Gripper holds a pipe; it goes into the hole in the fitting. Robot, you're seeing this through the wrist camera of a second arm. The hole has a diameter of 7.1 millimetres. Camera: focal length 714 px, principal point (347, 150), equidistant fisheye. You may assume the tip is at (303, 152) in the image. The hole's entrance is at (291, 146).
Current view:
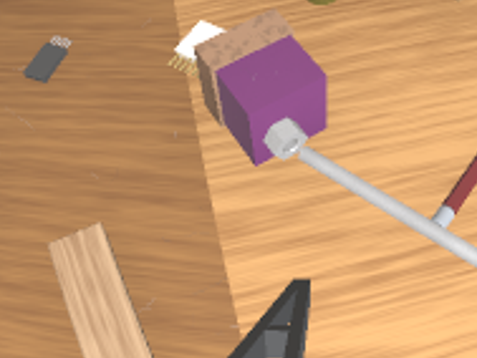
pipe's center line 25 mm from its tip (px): (351, 182)
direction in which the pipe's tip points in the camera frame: [-0.79, -0.46, 0.40]
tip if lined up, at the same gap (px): (298, 155)
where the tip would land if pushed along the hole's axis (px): (296, 143)
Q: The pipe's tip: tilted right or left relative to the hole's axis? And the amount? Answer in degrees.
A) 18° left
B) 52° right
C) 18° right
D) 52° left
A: A
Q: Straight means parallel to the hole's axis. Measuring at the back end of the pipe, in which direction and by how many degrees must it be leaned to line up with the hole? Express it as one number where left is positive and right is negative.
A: +18°
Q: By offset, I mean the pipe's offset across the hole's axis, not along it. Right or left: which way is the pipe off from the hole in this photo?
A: It's off to the right.
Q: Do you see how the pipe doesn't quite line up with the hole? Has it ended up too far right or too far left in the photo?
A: It's ended up too far right.
